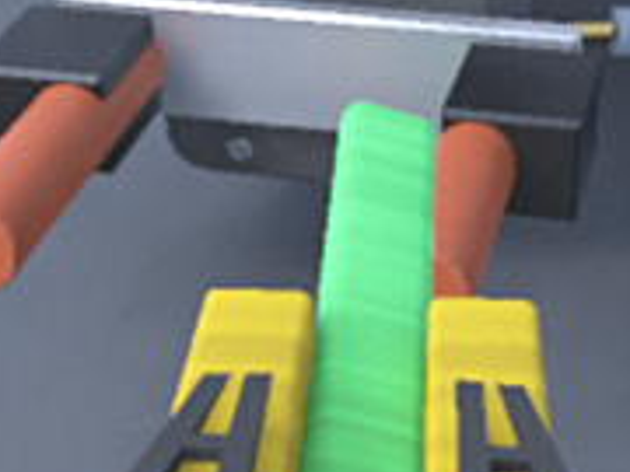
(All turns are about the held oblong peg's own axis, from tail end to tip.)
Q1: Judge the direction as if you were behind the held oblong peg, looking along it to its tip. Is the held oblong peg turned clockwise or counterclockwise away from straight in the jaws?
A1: Clockwise

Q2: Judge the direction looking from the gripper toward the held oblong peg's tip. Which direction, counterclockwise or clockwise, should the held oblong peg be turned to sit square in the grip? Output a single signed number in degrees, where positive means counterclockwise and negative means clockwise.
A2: 15.0
